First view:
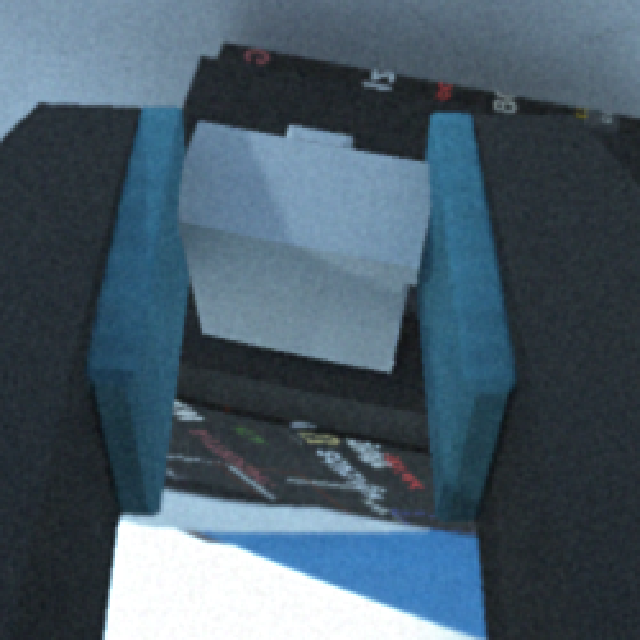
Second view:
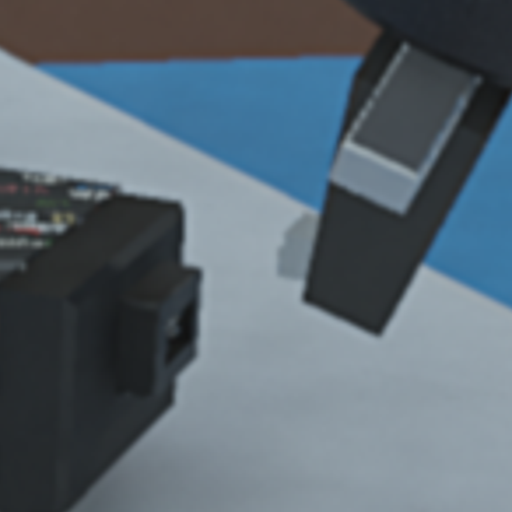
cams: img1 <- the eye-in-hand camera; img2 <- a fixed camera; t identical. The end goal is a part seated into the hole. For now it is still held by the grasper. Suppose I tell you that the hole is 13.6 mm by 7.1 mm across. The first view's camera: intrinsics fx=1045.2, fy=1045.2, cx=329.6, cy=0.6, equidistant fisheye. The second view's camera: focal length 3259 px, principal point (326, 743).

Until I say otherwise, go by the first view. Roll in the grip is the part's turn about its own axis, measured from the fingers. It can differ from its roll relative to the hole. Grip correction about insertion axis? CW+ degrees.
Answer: -12.2°

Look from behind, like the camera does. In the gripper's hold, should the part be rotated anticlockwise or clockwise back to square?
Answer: It should be rotated anticlockwise by 12.2 degrees.

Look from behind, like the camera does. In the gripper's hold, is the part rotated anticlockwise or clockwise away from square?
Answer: It's rotated clockwise by 12.2 degrees.

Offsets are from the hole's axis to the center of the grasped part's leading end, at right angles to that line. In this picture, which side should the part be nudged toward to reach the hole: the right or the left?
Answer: It should be nudged toward the right.

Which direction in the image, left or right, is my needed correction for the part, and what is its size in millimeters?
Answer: Right, 4.6 mm

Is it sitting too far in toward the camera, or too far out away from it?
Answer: Too far in toward the camera

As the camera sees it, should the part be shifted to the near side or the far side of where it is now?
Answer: the far side

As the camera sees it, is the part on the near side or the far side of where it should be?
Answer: the near side

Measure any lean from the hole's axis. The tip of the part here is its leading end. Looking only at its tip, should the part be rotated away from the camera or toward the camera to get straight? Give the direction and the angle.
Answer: Away from the camera, 3.3°

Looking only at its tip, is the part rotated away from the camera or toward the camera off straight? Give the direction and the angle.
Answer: Toward the camera, 3.3°

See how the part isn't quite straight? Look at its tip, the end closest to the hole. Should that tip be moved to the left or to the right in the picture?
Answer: Left

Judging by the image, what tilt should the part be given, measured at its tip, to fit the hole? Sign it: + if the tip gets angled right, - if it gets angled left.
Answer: -1.8°
